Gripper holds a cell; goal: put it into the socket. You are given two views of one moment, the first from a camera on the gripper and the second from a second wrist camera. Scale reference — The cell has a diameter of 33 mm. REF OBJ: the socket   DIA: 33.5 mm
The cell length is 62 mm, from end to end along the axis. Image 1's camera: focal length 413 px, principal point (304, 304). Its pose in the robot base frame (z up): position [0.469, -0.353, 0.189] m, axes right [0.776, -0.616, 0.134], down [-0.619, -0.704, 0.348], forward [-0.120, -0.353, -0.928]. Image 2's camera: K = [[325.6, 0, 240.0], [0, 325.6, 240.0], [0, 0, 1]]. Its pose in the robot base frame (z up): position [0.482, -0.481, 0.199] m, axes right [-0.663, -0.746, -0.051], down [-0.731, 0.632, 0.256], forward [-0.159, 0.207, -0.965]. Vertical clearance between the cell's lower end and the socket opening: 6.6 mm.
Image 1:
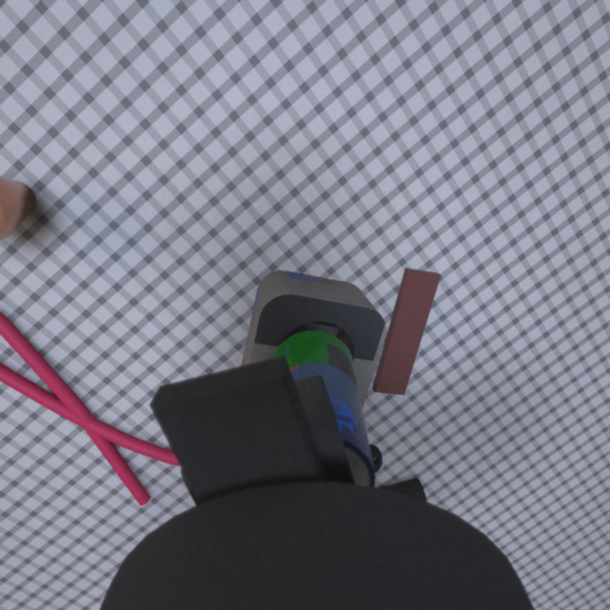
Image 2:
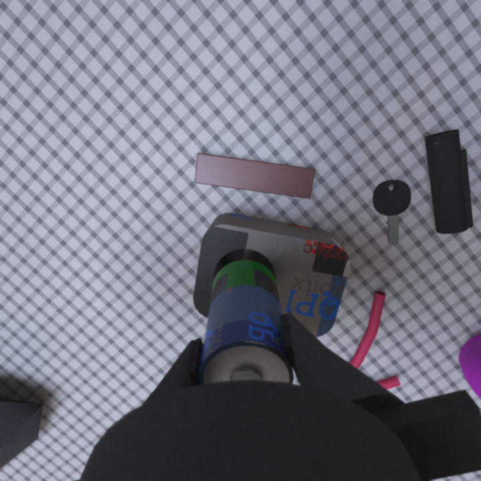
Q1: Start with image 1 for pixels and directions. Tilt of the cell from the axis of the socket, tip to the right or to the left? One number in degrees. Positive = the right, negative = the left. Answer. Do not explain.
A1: 8.3
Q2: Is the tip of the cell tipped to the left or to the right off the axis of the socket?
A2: Right
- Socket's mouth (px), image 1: (316, 357)
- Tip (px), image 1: (312, 366)
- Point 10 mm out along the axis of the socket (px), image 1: (320, 369)
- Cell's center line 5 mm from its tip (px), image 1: (312, 372)
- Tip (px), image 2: (244, 288)
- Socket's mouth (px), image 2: (244, 278)
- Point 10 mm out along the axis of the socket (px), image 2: (243, 286)
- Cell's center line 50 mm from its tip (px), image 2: (245, 357)
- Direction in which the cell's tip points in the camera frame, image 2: [0.01, -0.39, 0.92]
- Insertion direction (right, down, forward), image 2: [0.05, -0.26, 0.97]
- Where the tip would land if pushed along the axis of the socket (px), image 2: (245, 283)
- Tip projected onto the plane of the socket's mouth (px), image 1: (310, 358)
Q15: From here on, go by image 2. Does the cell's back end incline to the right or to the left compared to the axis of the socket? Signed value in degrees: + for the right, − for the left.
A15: 3.3
